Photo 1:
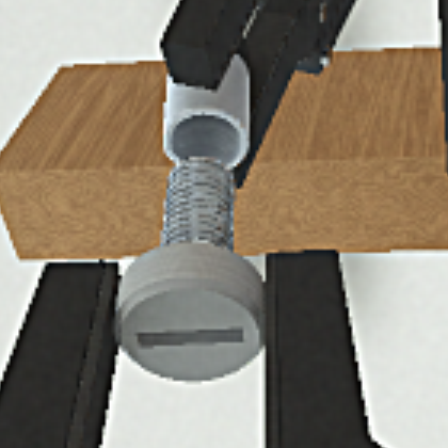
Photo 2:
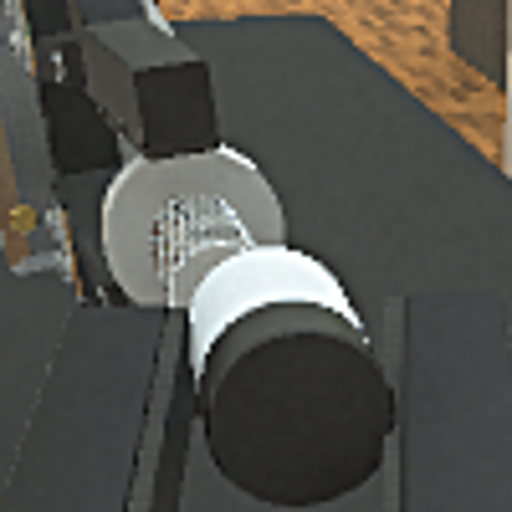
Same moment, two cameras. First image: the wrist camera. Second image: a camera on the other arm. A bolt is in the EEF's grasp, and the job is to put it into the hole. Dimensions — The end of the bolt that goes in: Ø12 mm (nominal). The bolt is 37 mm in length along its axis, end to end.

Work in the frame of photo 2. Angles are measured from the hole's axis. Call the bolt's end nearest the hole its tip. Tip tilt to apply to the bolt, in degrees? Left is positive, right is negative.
+2.4°

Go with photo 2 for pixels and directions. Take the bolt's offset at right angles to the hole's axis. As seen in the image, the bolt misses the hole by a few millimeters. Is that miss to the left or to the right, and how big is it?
To the left, 3.8 mm
